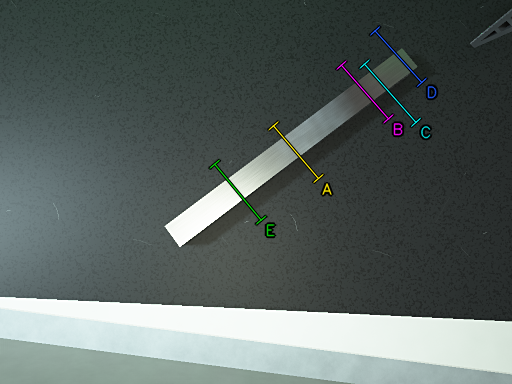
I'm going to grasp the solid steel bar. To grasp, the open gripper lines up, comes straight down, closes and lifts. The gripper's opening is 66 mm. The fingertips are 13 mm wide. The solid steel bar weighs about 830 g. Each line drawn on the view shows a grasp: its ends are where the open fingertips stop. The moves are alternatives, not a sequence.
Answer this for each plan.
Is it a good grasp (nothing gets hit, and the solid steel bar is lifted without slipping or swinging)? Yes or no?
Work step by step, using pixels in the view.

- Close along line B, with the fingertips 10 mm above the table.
Open fingertips: (341, 65) and (388, 118)
Way in: clear.
The fingers overlap it by 8 mm from their tips.
Width at the pads: 22 mm
Once gripped, the pads press on it head-on.
Weight: about 830 g
Center of mass: (292, 147), 85 mm horizontally from the middle of where it's gripped
That's more twist than the pads can resist.
Answer: No

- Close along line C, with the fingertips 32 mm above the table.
Open fingertips: (364, 64) and (415, 122)
Way in: clear.
Between the pads: nothing. They close 14 mm short of it.
Answer: No
